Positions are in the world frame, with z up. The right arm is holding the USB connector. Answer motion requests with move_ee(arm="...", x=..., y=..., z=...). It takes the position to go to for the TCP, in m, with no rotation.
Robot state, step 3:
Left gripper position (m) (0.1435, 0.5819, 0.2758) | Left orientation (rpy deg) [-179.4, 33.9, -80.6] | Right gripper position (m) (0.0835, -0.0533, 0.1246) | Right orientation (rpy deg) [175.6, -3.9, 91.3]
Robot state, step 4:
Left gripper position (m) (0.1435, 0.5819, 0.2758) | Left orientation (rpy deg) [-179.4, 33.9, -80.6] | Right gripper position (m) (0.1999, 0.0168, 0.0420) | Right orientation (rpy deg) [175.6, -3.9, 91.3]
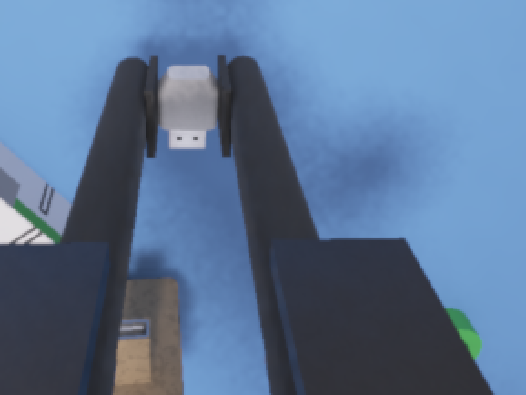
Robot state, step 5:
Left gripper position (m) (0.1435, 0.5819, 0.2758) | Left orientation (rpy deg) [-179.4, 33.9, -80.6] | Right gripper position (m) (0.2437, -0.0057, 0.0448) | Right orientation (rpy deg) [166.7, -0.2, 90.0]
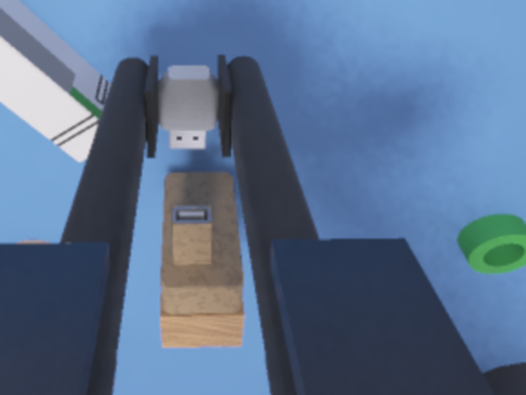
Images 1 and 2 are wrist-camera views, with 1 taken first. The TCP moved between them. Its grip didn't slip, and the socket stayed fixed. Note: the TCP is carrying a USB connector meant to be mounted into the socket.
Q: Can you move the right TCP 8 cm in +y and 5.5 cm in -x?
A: move_ee(arm="right", x=0.1887, y=0.0743, z=0.0448)
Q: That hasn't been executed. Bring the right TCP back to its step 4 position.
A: move_ee(arm="right", x=0.1999, y=0.0168, z=0.0420)
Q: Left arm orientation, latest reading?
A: [-179.4, 33.9, -80.6]
